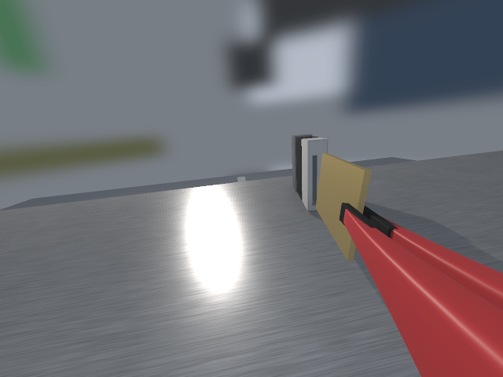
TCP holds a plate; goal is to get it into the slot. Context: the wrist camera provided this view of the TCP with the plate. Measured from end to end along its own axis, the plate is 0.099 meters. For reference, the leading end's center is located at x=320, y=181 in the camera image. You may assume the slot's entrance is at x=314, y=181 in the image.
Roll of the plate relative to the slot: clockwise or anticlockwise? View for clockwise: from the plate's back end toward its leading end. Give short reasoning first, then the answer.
Across its leading end, its midline runs from x=317, y=208 to x=324, y=152
Matched to the slot, that would run from x=320, y=208 to x=321, y=152
So it's rolled about 6° clockwise
So: clockwise
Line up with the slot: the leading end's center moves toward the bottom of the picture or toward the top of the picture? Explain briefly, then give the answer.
Leading end at x=320, y=181, slot at x=314, y=181
Gap along the axis ≈ 28.9 mm
Pushed straight in, it lands at x=314, y=175
Its miss has a component of 5.3 px toward the top of the picture
Scale that way ≈ 0.74 px/mm
Offset = 5.3 / 0.74 = 7.2 mm
So: down
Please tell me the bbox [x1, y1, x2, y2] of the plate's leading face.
[315, 152, 326, 208]
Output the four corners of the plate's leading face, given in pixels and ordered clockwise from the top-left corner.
x=322, y=152, x=326, y=152, x=319, y=208, x=315, y=208
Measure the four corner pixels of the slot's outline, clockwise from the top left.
x=312, y=155, x=317, y=155, x=316, y=205, x=312, y=205
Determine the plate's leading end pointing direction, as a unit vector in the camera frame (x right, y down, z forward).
[0.09, -0.29, 0.95]
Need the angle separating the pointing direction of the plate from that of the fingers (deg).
2
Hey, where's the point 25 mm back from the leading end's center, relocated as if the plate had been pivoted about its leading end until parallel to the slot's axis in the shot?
x=327, y=187
